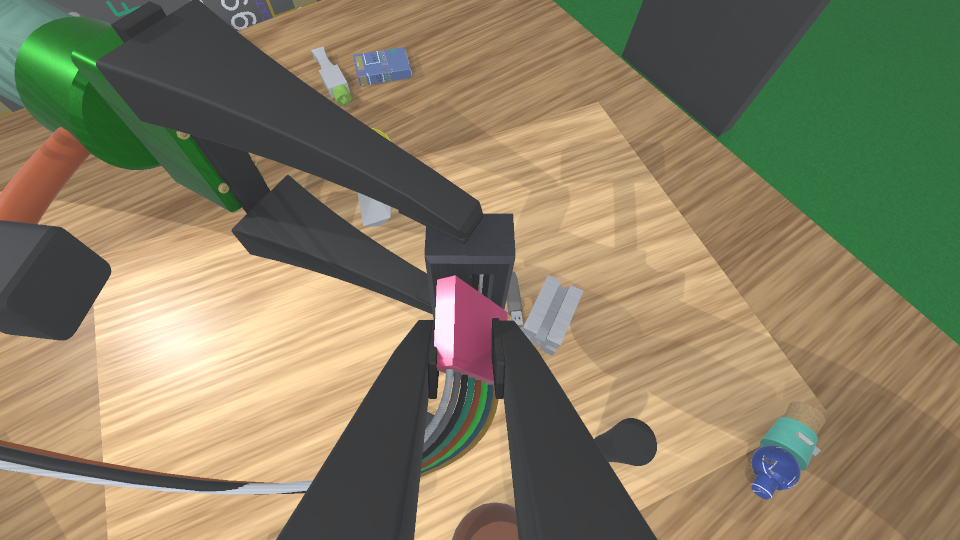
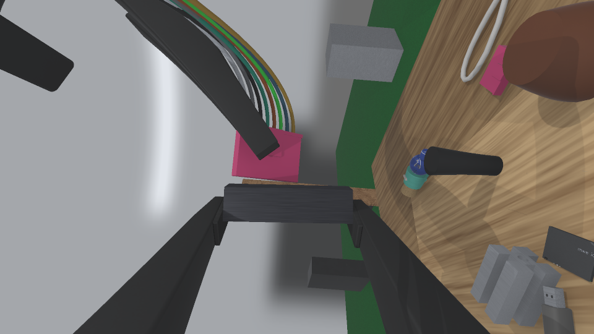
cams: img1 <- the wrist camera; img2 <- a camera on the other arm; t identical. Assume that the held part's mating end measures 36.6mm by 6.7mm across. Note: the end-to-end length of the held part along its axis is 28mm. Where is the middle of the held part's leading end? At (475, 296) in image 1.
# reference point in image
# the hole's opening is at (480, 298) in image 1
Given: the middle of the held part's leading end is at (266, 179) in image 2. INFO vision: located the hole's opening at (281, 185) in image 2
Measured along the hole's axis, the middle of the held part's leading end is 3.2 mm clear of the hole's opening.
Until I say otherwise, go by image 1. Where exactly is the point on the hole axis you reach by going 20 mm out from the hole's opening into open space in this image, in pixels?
(481, 352)

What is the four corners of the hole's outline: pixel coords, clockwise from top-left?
(471, 274), (494, 274), (488, 318), (469, 318)

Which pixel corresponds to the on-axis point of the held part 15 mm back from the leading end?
(475, 339)

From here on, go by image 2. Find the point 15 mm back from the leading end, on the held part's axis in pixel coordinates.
(268, 152)

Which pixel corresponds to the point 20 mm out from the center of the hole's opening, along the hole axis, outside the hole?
(282, 149)

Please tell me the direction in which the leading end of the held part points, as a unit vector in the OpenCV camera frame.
[-0.08, 0.99, -0.10]

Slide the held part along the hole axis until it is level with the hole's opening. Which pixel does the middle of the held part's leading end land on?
(265, 185)

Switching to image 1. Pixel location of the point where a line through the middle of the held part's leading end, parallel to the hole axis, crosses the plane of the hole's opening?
(475, 288)

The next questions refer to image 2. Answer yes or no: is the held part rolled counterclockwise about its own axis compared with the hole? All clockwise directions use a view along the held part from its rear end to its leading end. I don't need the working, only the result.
Yes

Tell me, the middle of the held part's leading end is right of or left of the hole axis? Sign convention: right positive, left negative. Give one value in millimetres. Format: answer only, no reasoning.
-8.5

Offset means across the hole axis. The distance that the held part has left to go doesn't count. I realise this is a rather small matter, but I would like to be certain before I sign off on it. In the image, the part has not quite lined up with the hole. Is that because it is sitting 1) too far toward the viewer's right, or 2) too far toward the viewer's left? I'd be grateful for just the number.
2

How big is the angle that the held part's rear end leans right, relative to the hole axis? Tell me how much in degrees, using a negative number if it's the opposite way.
3

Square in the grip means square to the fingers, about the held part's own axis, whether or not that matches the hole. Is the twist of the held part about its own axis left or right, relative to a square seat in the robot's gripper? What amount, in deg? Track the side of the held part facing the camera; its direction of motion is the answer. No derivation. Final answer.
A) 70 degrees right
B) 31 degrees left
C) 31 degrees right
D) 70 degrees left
C

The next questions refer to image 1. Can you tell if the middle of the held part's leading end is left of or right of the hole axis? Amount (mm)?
Left, 1.9 mm
